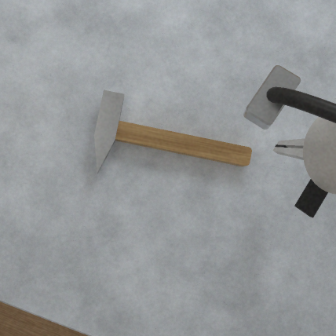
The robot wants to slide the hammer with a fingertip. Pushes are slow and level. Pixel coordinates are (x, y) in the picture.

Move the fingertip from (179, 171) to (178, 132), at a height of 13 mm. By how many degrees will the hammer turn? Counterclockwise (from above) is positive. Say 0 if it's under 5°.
19
